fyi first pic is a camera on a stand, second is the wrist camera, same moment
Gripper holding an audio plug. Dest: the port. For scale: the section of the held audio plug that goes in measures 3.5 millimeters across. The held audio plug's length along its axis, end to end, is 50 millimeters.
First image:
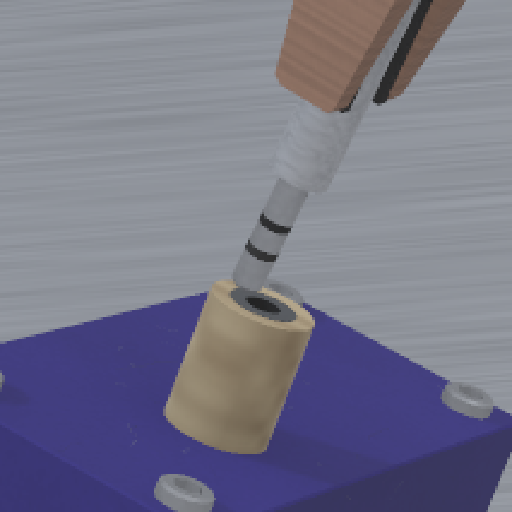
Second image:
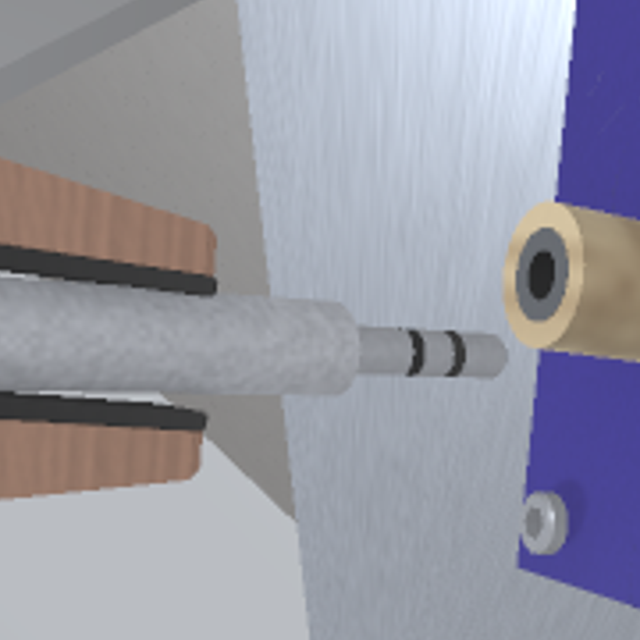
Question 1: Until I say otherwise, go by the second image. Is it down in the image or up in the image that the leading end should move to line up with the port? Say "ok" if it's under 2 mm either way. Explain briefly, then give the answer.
Leading end at (497, 356), port at (541, 275)
Gap along the axis ≈ 3.4 mm
Pushed straight in, it lands at (534, 360)
Its miss has a component of 86.1 px down in the image
Scale that way ≈ 12.46 px/mm
Offset = 86.1 / 12.46 = 6.9 mm
=> Up
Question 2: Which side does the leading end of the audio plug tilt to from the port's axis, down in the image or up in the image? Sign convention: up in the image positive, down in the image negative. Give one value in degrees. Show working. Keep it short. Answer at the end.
Leading end at (497, 356)
30 mm back along its center line: (95, 338)
If it were straight, that would be at (75, 304)
The difference has a component of 28.7 px down in the image
At about 15.94 px/mm, that's 28.7 / 15.94 = 1.8 mm
Its rear end leans asin(1.8 / 30) = 3° that way, so its leading end points up in the image
=> +3
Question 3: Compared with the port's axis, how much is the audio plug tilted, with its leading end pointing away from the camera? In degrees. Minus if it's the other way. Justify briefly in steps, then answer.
If it were straight, the audio plug would be seen about 60° from end-on
It's seen about 53° from end-on
Its rear end leans 60 - 53 = 7° closer to the camera, so its leading end points farther from the camera
=> +7
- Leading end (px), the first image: (244, 286)
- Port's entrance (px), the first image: (263, 305)
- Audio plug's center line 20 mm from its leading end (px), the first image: (322, 126)
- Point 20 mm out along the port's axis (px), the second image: (293, 231)
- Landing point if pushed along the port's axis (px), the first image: (233, 314)
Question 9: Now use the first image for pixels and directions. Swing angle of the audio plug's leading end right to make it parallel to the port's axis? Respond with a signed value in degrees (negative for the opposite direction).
+5
